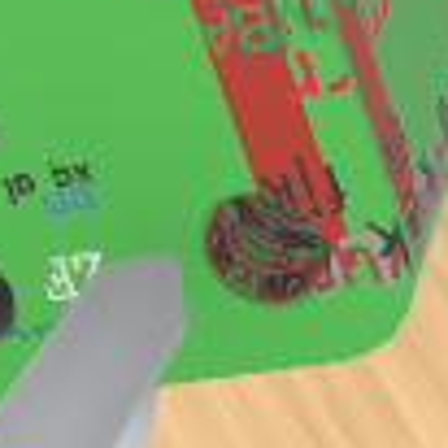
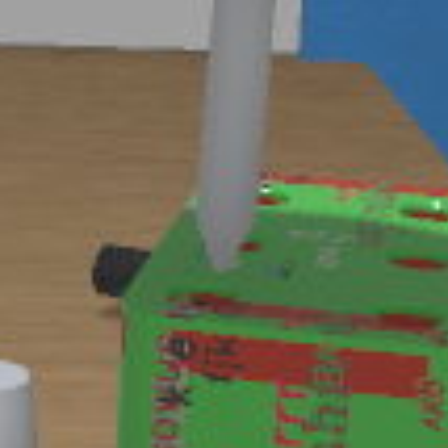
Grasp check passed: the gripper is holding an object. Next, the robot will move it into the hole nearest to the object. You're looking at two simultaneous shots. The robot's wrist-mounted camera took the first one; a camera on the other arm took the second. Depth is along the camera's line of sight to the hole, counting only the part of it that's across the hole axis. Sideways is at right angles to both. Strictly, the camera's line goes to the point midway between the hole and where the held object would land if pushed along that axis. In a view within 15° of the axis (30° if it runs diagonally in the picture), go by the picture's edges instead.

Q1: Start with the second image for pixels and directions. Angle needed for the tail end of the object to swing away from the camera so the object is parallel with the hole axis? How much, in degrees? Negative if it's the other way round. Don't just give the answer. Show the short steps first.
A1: If it were straight, the object would be seen about 73° from end-on
It's seen about 76° from end-on
Its tail end leans 76 - 73 = 3° away from the camera, so its tip points toward the camera
So: -3
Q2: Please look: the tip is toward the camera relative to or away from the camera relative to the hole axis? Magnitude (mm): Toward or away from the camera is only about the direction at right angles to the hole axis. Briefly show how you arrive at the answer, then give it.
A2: The second image: tip at (220, 270), hole at (202, 294)
The first image: tip at (166, 262), hole at (261, 253)
Let g be the gap along the axis, d the offset away from the second image's camera, and s the offset to the right in the second image
s ≈ 2.7 mm
In the second image it looks 4.2 mm out along the axis: 0.95 g + 0.3 d = 4.2
In the first image it looks -7.8 mm across the axis (right is positive): -0.66 d - 0.75 s = -7.8
Solving: g = 1.7 mm, d = 8.7 mm
So: 8.7 mm away
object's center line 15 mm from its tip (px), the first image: (112, 343)
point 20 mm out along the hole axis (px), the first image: (208, 367)
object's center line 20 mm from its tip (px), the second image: (230, 154)
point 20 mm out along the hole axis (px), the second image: (209, 176)
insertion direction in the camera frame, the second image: [-0.04, 0.97, 0.26]
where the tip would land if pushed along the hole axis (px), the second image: (220, 279)
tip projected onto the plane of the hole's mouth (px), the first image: (171, 254)
